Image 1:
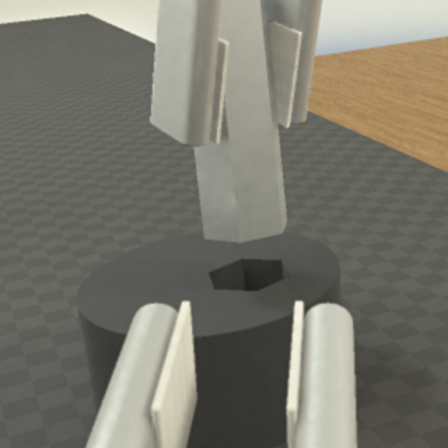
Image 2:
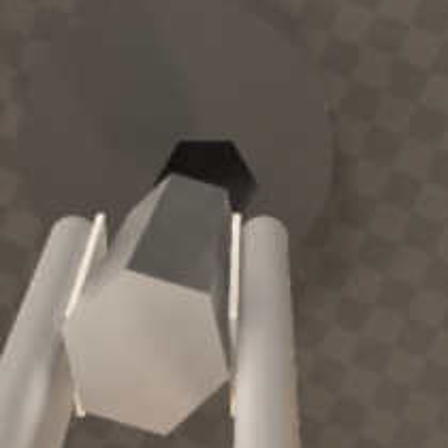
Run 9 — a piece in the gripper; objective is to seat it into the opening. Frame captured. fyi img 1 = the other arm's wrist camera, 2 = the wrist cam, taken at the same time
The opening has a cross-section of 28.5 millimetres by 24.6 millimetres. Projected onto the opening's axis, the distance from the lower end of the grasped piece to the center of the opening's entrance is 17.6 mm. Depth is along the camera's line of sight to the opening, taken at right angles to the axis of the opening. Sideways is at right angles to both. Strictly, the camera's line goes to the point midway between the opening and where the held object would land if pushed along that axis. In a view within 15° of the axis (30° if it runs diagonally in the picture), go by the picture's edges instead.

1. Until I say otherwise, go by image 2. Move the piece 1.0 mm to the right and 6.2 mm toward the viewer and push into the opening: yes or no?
No. Swing the piece's tail end 5° away from the viewer, pivoting on its leading end. Roll it 17° anticlockwise, as seen from its tail end. Then make that move, and guide it straight in.
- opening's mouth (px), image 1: [249, 274]
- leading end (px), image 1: [246, 229]
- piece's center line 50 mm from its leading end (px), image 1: [229, 70]
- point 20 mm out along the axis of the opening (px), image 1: [242, 216]
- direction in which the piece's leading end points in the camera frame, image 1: [0.08, 0.98, 0.17]
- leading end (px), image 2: [185, 227]
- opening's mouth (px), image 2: [206, 185]
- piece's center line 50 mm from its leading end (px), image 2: [162, 298]
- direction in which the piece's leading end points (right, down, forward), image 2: [0.00, -0.07, 1.00]
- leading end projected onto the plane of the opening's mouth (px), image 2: [194, 204]
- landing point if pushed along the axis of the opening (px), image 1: [252, 281]
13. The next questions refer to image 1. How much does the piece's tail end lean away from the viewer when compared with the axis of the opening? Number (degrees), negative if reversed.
5
